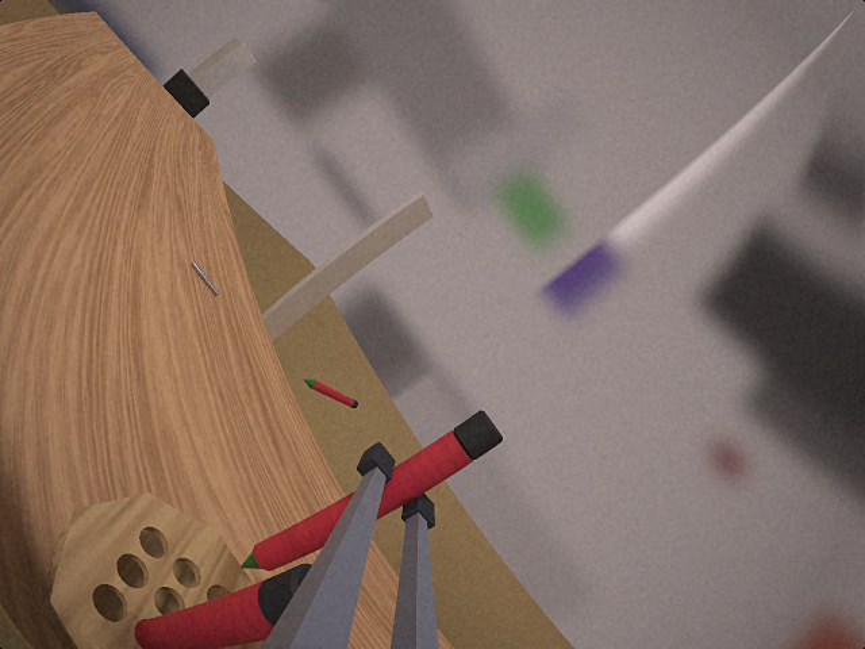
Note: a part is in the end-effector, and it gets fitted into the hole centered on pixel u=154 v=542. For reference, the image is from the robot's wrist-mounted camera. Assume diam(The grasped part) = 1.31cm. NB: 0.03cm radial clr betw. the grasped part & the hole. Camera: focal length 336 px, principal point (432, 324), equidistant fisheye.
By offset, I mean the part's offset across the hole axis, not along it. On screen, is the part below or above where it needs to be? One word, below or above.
below

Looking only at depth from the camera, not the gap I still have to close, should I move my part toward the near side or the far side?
Toward the near side.

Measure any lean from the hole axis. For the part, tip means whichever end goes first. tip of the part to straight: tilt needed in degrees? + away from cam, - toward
+3°

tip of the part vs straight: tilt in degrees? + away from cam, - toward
-3°
